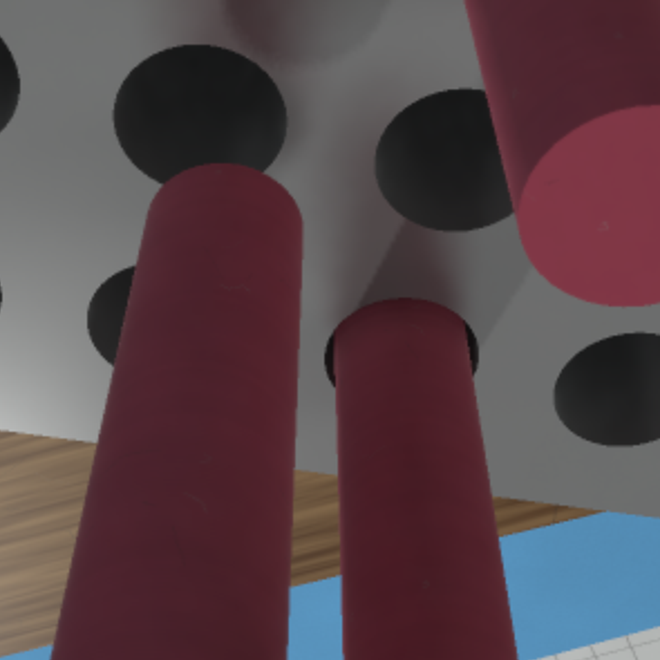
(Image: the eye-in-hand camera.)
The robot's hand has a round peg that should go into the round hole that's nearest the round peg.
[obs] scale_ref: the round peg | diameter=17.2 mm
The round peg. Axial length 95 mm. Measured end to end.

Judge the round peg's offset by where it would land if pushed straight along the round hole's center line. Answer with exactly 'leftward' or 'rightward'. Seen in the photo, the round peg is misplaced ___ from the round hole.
rightward
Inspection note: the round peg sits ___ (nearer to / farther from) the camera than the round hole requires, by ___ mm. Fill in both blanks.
Farther from, 6 mm
